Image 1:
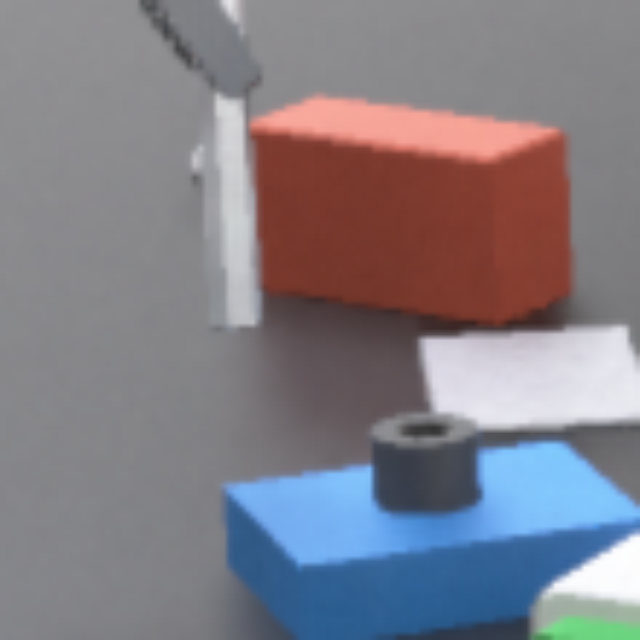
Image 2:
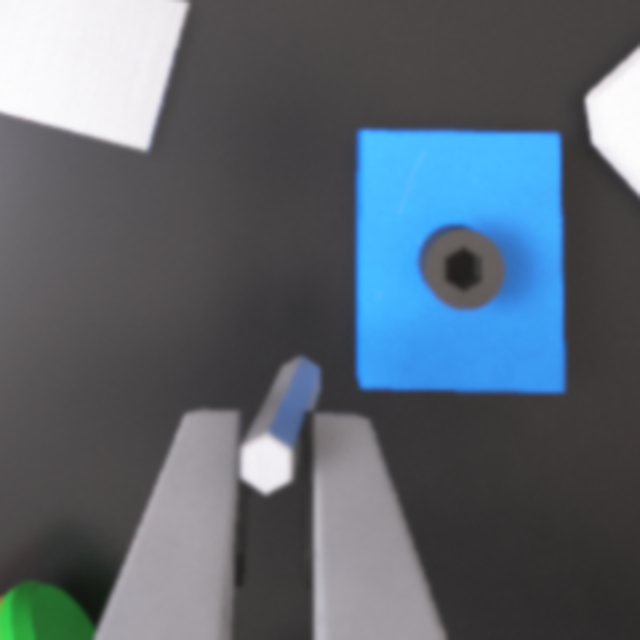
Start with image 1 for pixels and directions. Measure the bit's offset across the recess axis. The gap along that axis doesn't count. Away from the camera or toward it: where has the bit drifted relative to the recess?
Away from it

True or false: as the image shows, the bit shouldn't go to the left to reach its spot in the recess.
True

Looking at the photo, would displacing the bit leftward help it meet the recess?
No

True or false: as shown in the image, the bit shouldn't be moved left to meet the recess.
True

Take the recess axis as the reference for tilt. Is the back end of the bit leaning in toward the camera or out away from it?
away
